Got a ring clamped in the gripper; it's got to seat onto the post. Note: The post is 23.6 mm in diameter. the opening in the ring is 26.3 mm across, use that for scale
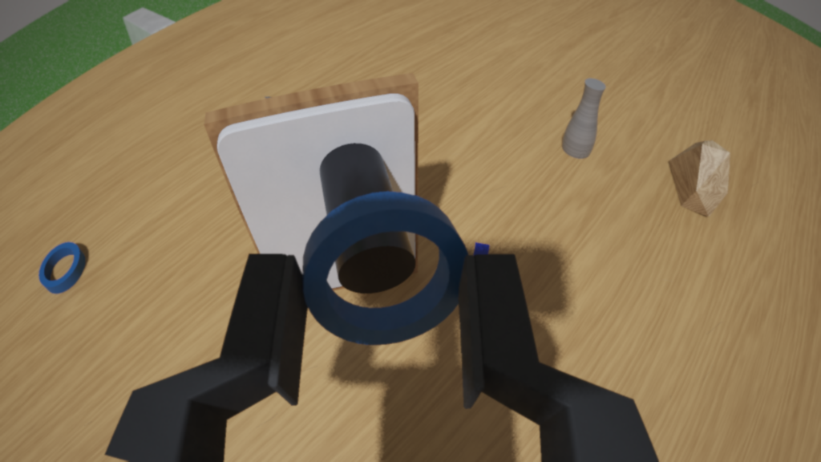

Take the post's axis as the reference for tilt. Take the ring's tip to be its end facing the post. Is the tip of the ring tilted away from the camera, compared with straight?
Yes

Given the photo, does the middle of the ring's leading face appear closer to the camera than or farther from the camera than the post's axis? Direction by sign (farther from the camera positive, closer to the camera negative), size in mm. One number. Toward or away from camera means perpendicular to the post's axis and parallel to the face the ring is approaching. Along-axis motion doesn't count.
-27.1

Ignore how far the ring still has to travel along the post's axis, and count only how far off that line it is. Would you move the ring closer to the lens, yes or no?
No
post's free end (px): (377, 271)
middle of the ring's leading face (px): (382, 263)
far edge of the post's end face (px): (382, 291)
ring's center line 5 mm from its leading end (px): (386, 276)
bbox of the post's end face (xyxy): [337, 246, 415, 293]
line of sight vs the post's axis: 55.9°
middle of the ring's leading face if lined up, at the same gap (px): (389, 319)
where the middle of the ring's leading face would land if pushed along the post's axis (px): (368, 210)
